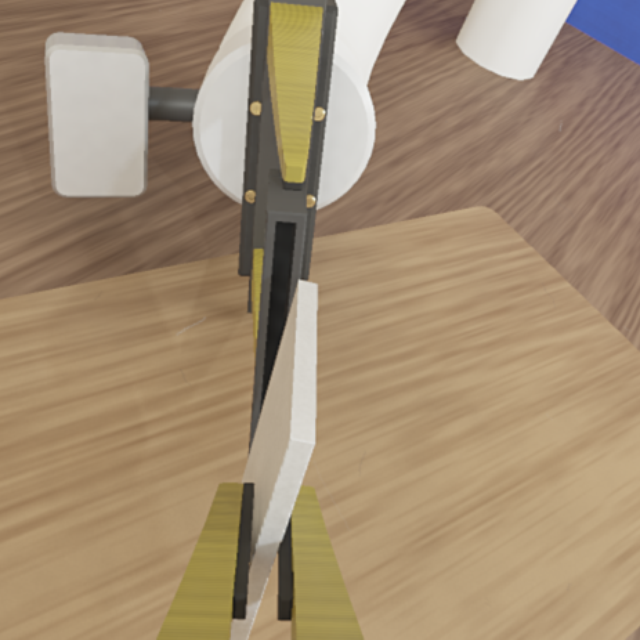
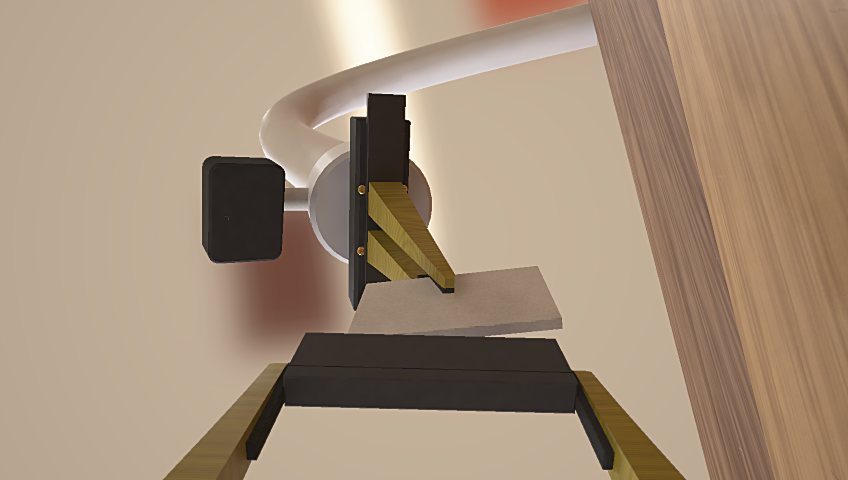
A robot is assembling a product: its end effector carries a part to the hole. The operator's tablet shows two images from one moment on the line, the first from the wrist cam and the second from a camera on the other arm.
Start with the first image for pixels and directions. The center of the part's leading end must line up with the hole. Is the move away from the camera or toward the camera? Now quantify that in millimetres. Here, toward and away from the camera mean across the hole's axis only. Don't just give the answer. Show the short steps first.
The first image: leading end at (272, 405), hole at (274, 354)
The second image: leading end at (452, 334), hole at (430, 348)
Let g be the gap along the axis, d the offset away from the first image's camera, and s the offset to the right in the first image
s ≈ -0.1 mm
In the first image it looks 11.1 mm out along the axis: 0.57 g + 0.82 d = 11.1
In the second image it looks 6.6 mm across the axis (right is positive): 1.0 d - 0.07 s = 6.6
Solving: g = 10.0 mm, d = 6.6 mm
=> toward, 6.6 mm
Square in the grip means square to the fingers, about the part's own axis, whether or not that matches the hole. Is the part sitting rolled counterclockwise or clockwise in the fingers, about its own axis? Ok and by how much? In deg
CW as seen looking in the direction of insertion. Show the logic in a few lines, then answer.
Across its leading end, its midline runs from (263, 403) to (280, 407)
Square in the fingers, that would run from (263, 404) to (280, 405)
So it's rolled about 10° clockwise
=> clockwise, 10°
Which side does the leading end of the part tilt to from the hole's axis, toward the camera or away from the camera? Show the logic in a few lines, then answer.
Leading end at (272, 405)
30 mm back along its center line: (262, 511)
If it were straight, that would be at (268, 508)
The difference has a component of 3.2 px away from the camera
At about 3.94 px/mm, that's 3.2 / 3.94 = 0.8 mm
Its back end leans asin(0.8 / 30) = 2° that way, so its leading end points toward the camera
=> toward
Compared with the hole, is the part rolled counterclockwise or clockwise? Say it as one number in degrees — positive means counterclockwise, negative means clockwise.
-8
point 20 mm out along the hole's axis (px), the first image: (272, 410)
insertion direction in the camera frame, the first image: [-0.02, -0.51, 0.86]
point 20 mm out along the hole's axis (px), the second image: (430, 319)
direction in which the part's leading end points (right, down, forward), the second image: [-0.04, 0.29, -0.96]
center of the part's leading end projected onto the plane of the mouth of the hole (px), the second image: (453, 349)
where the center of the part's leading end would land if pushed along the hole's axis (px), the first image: (272, 378)
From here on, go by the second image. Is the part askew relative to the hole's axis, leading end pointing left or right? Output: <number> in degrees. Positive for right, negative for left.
-2
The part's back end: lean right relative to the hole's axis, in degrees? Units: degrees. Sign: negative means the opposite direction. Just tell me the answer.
2
